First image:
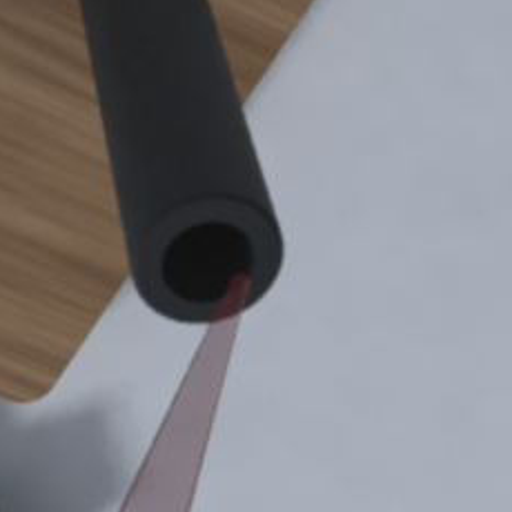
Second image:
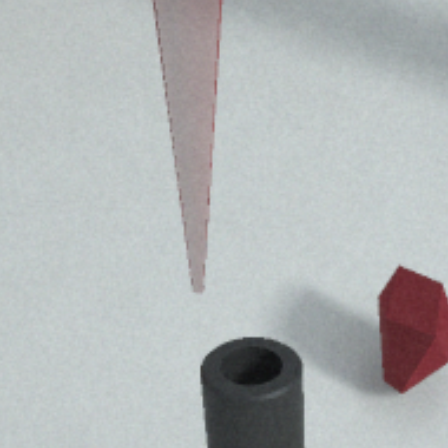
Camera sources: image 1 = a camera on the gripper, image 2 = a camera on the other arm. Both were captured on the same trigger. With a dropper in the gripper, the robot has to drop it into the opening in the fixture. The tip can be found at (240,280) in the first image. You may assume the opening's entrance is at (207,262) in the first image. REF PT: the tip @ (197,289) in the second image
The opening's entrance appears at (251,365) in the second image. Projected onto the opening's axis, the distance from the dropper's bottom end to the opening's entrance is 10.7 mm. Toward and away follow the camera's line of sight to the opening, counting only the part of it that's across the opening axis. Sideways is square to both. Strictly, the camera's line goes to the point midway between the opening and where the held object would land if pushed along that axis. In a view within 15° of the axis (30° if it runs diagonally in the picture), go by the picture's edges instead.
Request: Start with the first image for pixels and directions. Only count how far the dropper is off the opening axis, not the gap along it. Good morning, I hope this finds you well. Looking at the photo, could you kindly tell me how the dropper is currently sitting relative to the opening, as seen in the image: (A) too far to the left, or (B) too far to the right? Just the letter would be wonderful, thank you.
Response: B
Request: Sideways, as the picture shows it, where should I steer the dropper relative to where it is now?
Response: Further left
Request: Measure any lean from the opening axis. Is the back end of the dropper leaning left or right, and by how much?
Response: Left, 19.4°
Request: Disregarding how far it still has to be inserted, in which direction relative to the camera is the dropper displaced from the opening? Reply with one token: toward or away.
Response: toward
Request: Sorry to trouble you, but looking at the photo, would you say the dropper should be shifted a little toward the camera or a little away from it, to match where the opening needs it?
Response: away
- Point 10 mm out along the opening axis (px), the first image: (226,337)
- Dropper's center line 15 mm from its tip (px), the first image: (193,409)
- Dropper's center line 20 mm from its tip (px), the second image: (193,161)
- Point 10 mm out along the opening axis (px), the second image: (247,292)
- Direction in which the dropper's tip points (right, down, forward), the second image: [-0.09, 0.50, 0.86]
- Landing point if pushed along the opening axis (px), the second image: (205,367)
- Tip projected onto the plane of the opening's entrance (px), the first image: (219,202)
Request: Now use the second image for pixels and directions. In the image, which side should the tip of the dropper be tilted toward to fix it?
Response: Right
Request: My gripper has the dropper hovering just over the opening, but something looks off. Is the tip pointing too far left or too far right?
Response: Too far left.
